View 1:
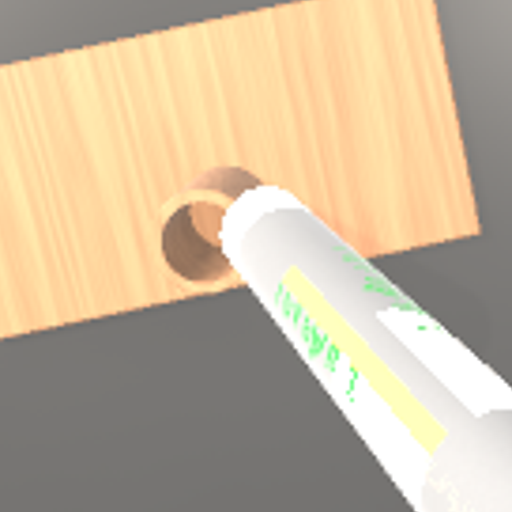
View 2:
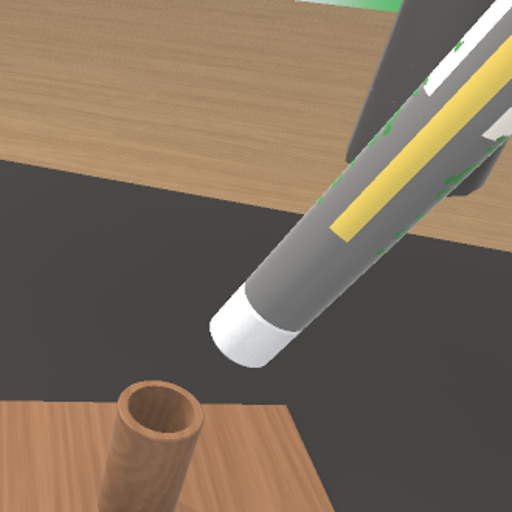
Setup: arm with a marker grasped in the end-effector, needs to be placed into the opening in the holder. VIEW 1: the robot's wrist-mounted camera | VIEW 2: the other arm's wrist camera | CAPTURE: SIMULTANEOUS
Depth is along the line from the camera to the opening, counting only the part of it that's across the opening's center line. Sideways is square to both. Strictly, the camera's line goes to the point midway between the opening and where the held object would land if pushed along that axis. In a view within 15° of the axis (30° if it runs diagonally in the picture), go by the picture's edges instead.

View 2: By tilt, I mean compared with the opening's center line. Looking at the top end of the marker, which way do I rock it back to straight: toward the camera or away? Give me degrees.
Away from the camera, 2.8°
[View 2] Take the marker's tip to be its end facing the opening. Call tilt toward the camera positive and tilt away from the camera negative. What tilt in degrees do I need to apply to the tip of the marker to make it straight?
+2.8°
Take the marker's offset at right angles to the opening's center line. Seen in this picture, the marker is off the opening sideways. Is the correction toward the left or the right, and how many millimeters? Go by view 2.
Toward the left, 13.0 mm
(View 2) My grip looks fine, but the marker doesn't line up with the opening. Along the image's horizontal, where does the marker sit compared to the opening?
To the right of it.
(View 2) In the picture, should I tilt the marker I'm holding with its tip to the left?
No
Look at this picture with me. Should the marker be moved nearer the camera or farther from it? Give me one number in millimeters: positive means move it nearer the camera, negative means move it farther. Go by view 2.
+8.9 mm
